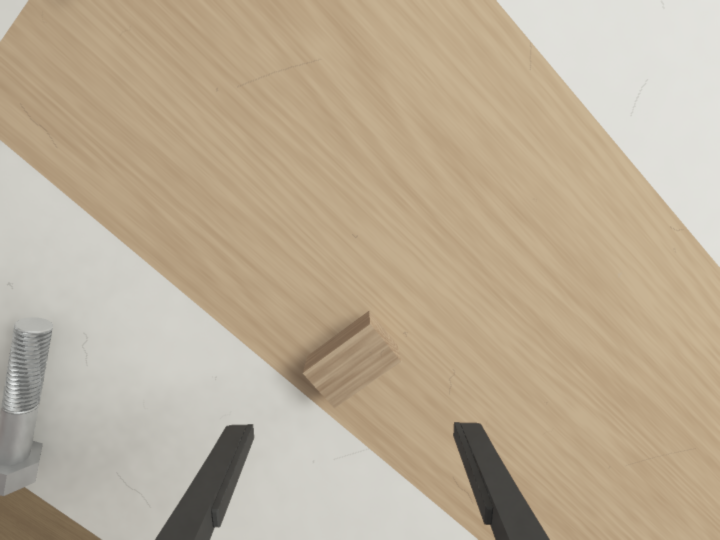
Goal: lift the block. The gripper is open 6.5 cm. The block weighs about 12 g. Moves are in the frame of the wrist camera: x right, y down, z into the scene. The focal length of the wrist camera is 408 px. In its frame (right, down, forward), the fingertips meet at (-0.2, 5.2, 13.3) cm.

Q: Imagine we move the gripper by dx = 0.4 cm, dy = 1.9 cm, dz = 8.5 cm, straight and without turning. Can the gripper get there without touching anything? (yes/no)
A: yes

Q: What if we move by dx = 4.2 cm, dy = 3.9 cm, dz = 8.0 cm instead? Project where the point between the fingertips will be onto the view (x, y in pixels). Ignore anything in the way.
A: (435, 443)

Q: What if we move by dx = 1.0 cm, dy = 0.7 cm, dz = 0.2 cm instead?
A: (385, 449)

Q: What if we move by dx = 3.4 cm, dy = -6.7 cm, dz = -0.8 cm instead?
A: (465, 221)

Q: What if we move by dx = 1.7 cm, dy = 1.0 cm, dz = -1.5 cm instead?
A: (412, 484)

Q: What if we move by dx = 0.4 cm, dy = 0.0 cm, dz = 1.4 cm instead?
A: (364, 414)

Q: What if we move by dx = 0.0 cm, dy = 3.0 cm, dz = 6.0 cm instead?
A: (355, 443)

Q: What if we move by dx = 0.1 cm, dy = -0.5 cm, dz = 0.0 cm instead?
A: (358, 414)

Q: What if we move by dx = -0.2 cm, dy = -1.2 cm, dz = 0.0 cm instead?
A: (348, 393)
